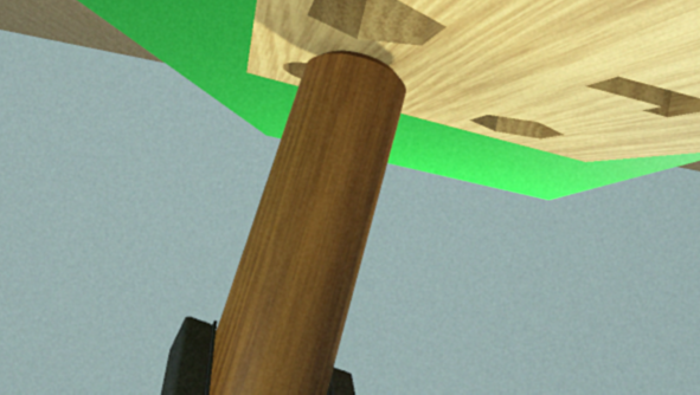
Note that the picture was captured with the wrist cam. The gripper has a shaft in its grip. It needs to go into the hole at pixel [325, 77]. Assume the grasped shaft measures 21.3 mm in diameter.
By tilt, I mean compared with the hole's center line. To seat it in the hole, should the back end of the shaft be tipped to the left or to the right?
right
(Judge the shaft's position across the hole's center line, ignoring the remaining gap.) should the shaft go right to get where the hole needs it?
no
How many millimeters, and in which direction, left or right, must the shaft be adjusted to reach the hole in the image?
7 mm, left
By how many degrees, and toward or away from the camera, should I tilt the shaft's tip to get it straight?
12 degrees, toward the camera.
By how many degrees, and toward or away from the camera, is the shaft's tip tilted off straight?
12 degrees, away from the camera.
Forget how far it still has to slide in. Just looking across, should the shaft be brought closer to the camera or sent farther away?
farther away
